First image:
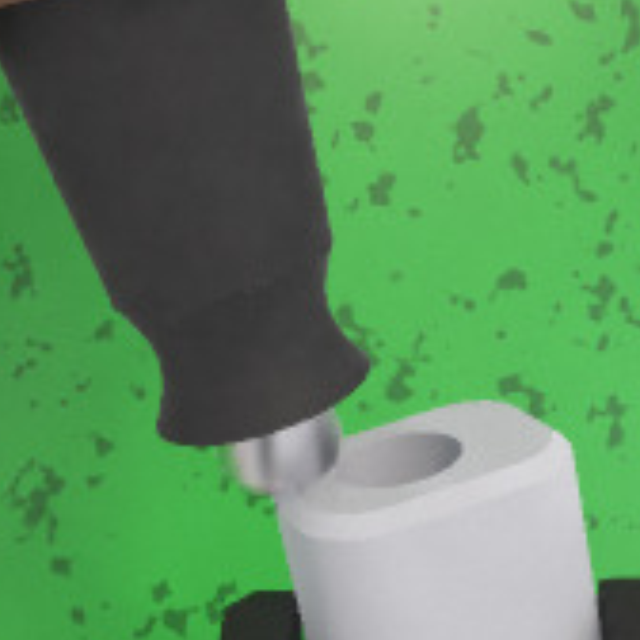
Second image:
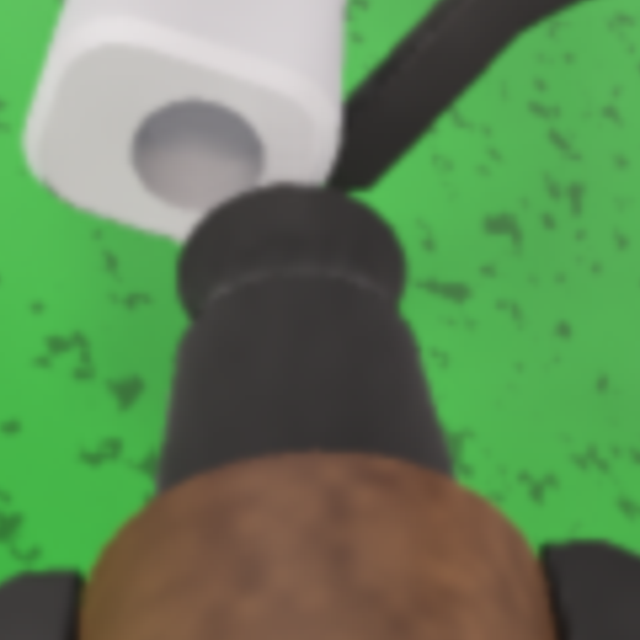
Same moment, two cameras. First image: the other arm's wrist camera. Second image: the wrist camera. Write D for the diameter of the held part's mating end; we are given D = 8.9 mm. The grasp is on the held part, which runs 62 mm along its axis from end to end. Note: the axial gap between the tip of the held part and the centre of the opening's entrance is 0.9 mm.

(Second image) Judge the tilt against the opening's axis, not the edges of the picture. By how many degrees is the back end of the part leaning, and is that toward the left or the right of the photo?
5°, toward the right.
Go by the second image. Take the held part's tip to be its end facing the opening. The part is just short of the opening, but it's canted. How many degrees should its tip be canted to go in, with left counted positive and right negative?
-5°
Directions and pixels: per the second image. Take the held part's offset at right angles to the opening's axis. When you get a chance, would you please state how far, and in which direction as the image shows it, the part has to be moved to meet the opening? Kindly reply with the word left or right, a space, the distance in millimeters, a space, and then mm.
left 6.7 mm
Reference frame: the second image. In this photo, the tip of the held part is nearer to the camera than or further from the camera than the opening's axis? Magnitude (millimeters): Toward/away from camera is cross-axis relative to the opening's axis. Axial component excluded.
further, 4.0 mm
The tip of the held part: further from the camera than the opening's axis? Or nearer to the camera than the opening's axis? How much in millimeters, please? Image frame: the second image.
further, 4.0 mm
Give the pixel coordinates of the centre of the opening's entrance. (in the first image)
(399, 458)
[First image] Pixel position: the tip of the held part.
(288, 468)
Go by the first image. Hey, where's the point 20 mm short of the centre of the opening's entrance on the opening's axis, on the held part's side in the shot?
(343, 184)
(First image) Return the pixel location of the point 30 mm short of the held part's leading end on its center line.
(152, 51)
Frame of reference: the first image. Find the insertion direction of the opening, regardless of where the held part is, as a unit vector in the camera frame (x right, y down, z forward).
[0.18, 0.94, 0.28]
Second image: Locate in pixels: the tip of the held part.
(287, 224)
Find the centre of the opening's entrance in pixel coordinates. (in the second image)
(197, 157)
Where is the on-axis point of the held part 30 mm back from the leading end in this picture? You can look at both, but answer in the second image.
(308, 548)
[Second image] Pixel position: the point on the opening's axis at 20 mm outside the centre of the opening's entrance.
(166, 345)
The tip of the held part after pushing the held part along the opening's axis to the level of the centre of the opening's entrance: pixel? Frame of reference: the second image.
(288, 216)
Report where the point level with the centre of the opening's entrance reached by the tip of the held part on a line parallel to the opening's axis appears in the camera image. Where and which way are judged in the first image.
(290, 479)
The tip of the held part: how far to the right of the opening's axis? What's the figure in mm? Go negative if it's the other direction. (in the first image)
-7.8
